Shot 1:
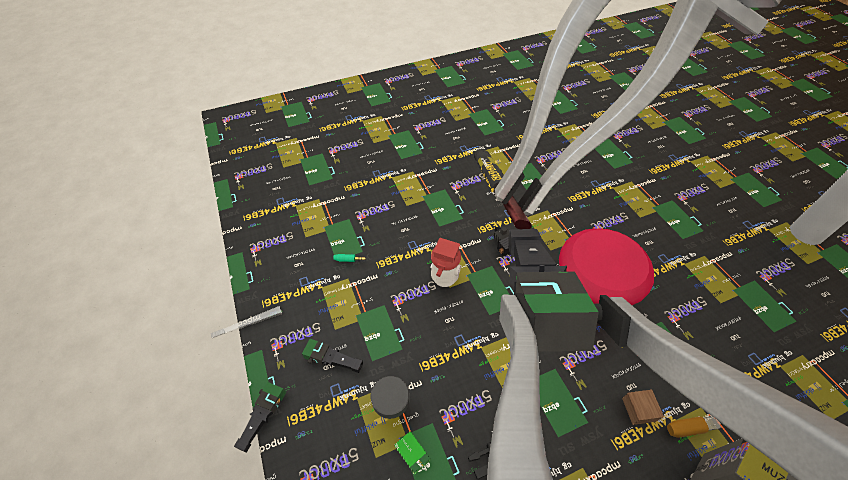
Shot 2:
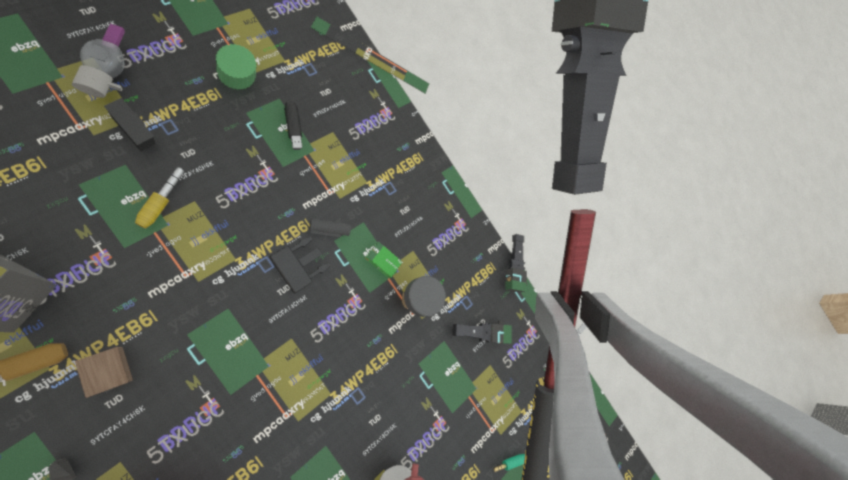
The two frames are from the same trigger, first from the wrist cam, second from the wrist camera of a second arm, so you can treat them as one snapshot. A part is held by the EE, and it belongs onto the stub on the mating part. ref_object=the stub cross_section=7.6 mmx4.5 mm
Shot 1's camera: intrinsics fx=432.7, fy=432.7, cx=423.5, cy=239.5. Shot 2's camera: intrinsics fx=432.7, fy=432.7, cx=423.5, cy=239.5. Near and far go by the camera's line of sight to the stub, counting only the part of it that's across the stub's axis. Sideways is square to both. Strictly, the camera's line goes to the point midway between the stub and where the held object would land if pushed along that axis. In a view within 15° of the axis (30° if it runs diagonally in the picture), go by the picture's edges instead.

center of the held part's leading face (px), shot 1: [522, 238]
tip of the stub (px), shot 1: [523, 225]
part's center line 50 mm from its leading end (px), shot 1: [549, 301]
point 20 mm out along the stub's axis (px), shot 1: [532, 241]
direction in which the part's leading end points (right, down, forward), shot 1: [0.03, -0.41, 0.91]
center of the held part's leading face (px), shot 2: [576, 190]
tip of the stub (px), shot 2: [583, 211]
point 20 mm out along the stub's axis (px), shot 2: [595, 141]
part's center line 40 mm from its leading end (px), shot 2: [595, 42]
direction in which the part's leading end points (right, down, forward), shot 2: [-0.02, 0.95, 0.31]
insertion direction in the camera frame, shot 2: [-0.03, 0.93, 0.36]
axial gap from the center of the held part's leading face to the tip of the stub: 5.2 mm
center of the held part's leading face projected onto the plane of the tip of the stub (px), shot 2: [574, 207]
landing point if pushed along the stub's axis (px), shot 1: [520, 234]
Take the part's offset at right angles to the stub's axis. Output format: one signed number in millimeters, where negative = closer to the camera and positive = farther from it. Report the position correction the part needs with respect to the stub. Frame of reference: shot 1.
-3.3
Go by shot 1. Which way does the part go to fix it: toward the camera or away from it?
Toward the camera, 3.3 mm.
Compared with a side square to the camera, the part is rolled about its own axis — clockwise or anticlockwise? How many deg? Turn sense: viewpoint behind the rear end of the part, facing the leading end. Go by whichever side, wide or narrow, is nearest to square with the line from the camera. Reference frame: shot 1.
clockwise, 23 degrees
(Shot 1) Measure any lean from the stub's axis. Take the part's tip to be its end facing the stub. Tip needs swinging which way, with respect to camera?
Away from the camera.
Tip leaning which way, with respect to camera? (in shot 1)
Toward the camera.
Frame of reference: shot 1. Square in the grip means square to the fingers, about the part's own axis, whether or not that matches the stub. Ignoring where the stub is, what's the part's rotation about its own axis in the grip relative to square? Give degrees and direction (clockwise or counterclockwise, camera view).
4° counterclockwise
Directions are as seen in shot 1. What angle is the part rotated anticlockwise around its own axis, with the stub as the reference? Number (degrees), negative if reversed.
16
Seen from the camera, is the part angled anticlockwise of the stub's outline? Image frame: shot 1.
Yes
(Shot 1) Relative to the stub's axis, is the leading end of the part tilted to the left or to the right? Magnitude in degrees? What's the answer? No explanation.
right, 3 degrees
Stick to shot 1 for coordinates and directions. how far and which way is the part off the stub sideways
3.0 mm left
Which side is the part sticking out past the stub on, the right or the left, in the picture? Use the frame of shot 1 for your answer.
left
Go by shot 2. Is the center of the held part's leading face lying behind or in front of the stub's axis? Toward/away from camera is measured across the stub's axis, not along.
behind
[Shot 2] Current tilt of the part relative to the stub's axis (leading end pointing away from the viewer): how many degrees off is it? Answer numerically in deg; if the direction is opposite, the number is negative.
-3
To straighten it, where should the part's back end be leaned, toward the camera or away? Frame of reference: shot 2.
It should be leaned toward the camera.
